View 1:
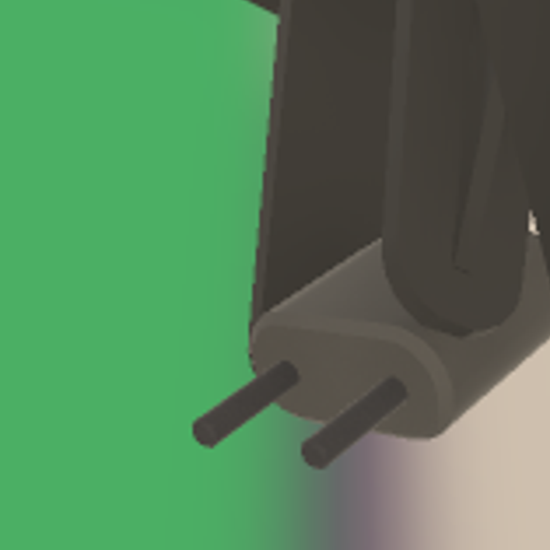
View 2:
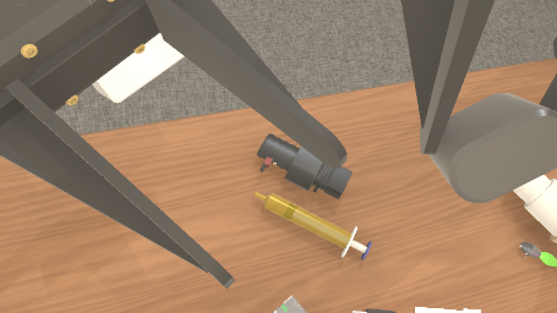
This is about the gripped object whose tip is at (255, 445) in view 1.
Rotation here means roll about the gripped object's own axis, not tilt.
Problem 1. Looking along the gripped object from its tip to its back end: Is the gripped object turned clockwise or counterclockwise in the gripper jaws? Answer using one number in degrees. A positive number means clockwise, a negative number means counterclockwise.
31

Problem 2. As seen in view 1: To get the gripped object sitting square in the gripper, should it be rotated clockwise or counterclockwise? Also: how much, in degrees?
counterclockwise, 31°

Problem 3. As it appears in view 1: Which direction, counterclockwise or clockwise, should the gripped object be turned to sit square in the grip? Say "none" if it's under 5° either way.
counterclockwise

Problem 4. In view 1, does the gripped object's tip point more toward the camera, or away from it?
toward

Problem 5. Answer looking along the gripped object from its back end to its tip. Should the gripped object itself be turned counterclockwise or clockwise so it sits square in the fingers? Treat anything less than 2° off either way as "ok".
clockwise
